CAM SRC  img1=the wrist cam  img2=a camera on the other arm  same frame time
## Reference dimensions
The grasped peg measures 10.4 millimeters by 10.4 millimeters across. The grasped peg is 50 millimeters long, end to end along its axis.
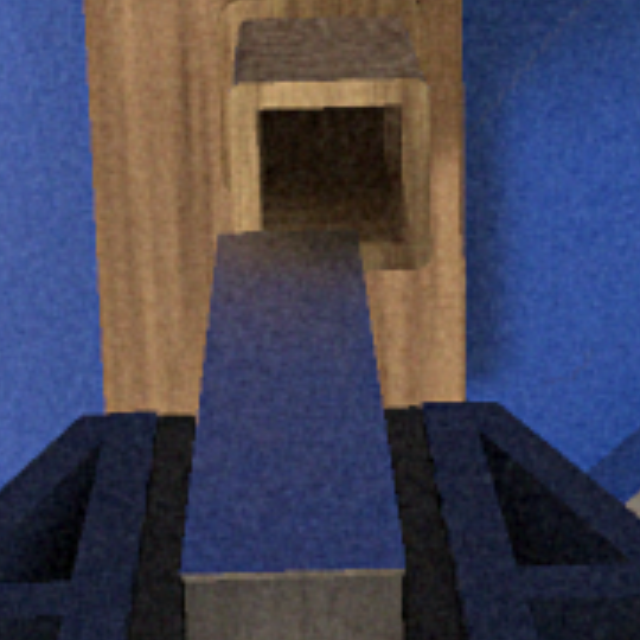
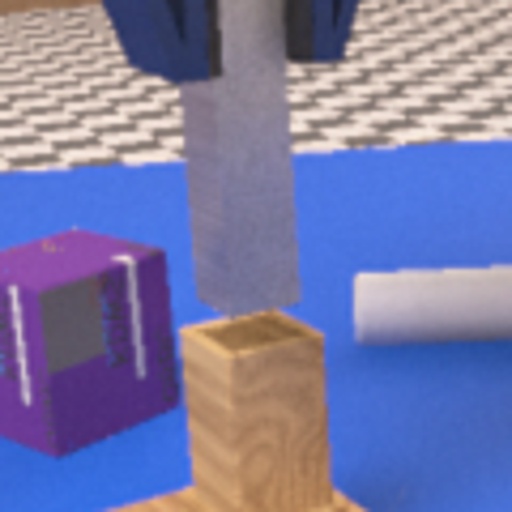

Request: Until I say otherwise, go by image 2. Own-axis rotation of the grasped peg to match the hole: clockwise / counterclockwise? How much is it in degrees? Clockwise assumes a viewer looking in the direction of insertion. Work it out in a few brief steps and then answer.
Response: Across its leading end, its midline runs from (213, 310) to (282, 294)
Matched to the hole, that would run from (213, 310) to (282, 294)
So it's rolled about 0°
Final answer: 0°
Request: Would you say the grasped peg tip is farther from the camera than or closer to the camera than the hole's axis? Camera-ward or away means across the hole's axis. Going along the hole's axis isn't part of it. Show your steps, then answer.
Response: Image 2: leading end at (248, 302), hole at (250, 331)
Image 1: leading end at (289, 296), hole at (331, 177)
Let g be the gap along the axis, d the offset away from image 2's camera, and s the offset to the right in image 2
s ≈ 0.0 mm
In image 2 it looks 4.0 mm out along the axis: 0.94 g + 0.33 d = 4.0
In image 1 it looks 8.5 mm out along the axis: 0.29 g - 0.82 d + 0.49 s = 8.5
Solving: g = 7.0 mm, d = -7.9 mm
Final answer: Closer
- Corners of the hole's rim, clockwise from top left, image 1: (257, 110), (401, 106), (403, 243), (261, 248)
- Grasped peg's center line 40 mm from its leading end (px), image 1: (294, 569)
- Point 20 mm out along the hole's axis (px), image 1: (340, 263)
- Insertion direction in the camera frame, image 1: [-0.01, -0.18, 0.98]
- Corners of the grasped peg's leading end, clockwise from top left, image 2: (196, 300), (264, 285), (301, 303), (231, 320)
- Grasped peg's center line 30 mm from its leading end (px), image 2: (232, 78)
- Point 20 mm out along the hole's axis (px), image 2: (240, 193)
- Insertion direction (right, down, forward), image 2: [0.06, 0.95, 0.31]
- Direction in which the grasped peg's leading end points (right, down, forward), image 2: [0.06, 0.95, 0.31]
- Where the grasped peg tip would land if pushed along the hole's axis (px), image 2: (251, 351)
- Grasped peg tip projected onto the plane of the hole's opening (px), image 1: (289, 264)
